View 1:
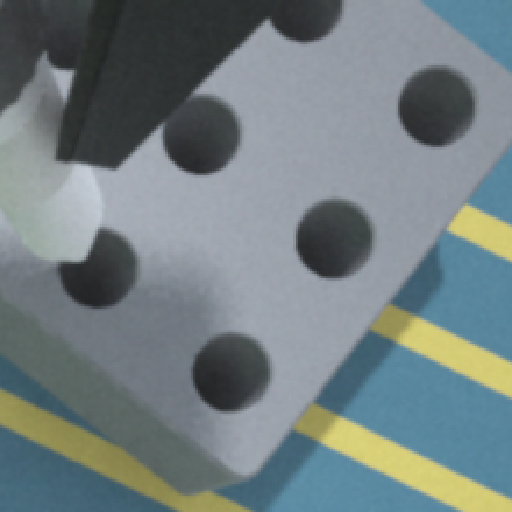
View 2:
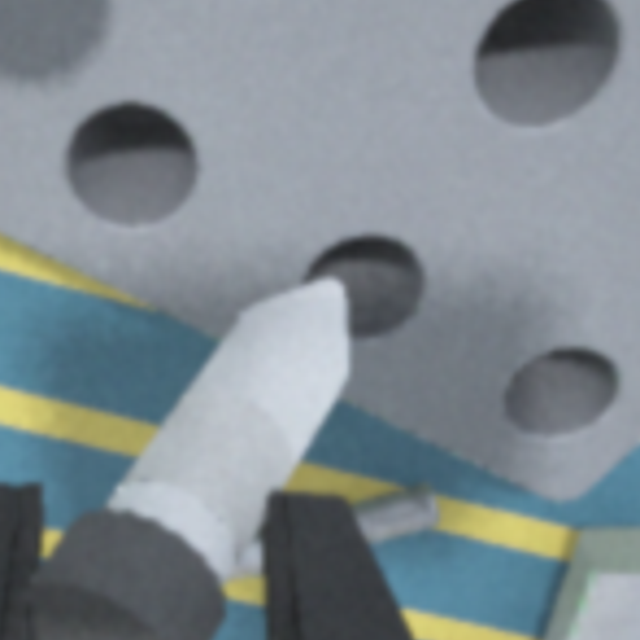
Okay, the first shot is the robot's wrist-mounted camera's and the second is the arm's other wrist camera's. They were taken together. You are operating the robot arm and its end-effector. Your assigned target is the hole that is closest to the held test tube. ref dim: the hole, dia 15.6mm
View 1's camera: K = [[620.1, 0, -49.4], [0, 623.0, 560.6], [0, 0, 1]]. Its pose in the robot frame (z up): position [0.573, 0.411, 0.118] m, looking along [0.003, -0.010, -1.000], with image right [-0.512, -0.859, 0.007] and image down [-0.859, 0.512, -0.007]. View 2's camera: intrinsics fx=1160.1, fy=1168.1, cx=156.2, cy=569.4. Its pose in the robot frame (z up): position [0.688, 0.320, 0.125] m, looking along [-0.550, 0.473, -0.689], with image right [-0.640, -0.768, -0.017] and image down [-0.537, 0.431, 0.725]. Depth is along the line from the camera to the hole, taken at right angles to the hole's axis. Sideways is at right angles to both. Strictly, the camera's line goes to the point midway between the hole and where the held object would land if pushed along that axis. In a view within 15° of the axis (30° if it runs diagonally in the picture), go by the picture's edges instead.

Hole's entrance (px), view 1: [98, 268]
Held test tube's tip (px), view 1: [79, 251]
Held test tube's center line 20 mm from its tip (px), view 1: [49, 196]
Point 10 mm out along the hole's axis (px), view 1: [111, 241]
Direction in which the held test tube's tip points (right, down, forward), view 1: [0.43, 0.01, 0.90]
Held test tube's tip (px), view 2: [330, 291]
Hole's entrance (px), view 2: [362, 291]
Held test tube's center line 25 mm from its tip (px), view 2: [251, 413]
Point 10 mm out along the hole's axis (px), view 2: [371, 337]
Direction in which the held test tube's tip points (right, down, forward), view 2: [0.45, -0.69, 0.57]
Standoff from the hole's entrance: 0.002 m
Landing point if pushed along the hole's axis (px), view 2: [329, 281]
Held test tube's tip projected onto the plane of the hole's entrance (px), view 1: [77, 257]

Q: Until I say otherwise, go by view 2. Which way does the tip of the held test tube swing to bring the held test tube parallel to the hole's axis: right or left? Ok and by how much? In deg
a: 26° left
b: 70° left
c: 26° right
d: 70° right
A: a

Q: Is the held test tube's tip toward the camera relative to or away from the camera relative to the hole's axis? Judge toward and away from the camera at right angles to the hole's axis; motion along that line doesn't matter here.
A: Toward

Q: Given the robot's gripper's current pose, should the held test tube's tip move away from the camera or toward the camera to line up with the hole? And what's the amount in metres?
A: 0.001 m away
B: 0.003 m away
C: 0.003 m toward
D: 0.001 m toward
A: B

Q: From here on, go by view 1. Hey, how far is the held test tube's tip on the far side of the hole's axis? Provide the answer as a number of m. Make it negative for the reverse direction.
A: 0.000

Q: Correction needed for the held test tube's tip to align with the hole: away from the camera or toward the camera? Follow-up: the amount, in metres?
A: 0.000 m
